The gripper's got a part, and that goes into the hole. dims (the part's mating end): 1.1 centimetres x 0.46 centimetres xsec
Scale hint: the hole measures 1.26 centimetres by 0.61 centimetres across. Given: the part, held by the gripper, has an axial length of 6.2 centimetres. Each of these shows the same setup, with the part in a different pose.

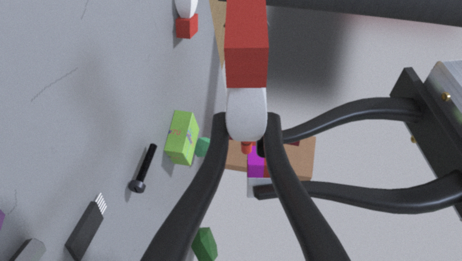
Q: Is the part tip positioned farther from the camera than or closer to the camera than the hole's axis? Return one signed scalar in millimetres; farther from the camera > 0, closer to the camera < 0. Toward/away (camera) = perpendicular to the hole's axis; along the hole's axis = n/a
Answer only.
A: -8

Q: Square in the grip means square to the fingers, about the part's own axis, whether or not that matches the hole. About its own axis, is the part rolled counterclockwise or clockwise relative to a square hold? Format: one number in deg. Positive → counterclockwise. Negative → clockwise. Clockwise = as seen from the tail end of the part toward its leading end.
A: 0

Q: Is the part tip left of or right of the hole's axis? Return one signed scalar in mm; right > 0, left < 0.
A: -8

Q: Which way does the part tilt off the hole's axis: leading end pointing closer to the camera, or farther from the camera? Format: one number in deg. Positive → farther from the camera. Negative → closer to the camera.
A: 0

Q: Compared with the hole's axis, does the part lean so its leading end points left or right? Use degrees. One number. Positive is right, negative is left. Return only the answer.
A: 0
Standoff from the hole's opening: 11 mm

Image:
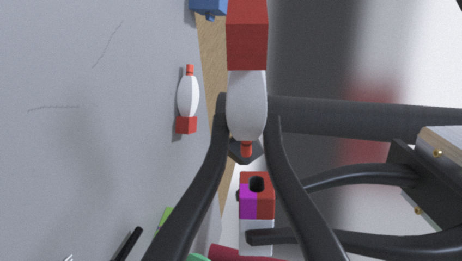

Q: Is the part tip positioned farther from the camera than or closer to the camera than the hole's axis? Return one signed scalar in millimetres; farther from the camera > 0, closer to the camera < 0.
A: 0

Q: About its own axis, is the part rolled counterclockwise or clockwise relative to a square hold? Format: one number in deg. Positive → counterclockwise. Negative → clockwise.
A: 0

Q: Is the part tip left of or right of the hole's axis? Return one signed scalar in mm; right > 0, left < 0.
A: -5

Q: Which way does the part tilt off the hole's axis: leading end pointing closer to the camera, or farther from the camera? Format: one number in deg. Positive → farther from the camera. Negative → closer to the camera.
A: 17

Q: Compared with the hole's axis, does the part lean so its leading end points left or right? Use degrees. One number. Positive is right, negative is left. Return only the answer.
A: 0
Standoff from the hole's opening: 18 mm

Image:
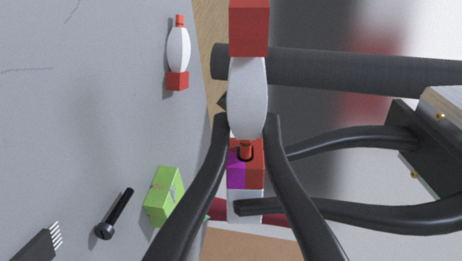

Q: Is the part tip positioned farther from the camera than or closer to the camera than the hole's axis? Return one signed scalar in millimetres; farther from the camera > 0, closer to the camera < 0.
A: 0

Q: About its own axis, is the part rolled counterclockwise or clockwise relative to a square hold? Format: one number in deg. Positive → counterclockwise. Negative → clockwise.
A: 0

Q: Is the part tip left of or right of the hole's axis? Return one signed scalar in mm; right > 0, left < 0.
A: 0

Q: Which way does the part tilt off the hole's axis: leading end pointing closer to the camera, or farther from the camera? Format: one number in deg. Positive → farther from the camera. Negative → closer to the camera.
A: 0

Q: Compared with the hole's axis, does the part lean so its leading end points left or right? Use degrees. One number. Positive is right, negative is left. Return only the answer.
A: 0
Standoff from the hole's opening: 0 mm

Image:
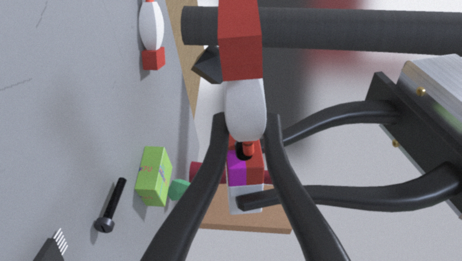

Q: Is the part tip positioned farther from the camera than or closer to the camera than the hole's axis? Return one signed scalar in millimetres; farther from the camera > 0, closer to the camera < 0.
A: 1

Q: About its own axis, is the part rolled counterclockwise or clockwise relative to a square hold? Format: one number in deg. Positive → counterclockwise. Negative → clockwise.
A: 3

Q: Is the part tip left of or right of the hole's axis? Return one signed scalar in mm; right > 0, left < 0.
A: 2

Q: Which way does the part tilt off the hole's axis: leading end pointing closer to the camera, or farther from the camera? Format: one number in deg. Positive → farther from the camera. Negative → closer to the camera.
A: 5

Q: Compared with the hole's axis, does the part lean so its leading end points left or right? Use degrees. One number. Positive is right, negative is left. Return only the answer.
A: 3
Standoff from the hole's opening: 1 mm

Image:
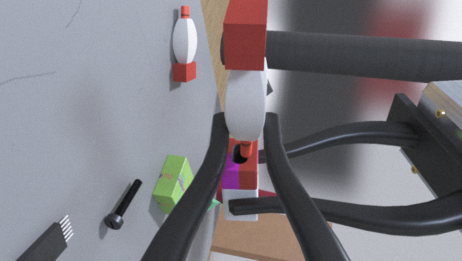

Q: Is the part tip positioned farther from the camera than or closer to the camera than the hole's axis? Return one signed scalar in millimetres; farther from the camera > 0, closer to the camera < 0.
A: 0

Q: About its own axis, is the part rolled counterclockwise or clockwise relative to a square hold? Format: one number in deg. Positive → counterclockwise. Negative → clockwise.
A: -4

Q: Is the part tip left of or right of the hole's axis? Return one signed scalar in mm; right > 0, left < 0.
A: 3

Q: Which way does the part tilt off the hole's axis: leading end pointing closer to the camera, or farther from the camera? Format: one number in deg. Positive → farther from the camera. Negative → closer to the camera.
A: 5

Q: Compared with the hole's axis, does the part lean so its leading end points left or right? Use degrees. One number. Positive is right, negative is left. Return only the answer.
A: -1
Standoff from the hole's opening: 3 mm

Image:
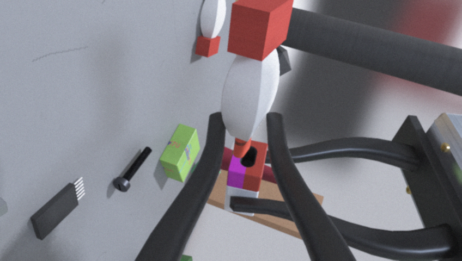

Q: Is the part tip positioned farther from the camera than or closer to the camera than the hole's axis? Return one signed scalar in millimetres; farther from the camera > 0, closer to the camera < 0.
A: -8

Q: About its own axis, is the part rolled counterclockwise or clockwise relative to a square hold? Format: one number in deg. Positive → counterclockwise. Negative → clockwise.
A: -23

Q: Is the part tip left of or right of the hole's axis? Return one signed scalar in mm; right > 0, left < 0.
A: -4

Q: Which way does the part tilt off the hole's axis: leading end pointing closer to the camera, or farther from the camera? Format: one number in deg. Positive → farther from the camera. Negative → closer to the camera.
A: -10

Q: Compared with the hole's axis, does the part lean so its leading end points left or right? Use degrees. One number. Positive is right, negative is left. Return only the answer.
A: -1
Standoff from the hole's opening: 12 mm

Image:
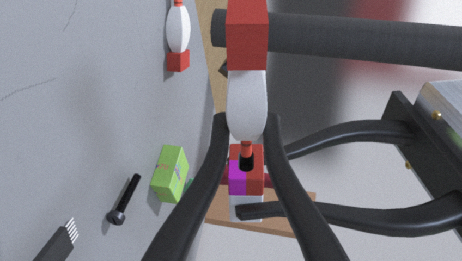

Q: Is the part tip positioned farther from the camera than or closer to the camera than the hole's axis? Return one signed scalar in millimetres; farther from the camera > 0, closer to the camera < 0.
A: 0

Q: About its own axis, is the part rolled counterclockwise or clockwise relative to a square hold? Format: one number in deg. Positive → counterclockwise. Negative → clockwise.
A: 0

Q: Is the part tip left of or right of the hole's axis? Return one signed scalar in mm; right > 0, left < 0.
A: 0

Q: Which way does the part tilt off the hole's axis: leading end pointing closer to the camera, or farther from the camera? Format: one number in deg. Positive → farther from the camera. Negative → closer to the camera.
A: 0

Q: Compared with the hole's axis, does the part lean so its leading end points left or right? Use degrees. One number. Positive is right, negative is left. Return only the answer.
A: 0
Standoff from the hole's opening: 8 mm
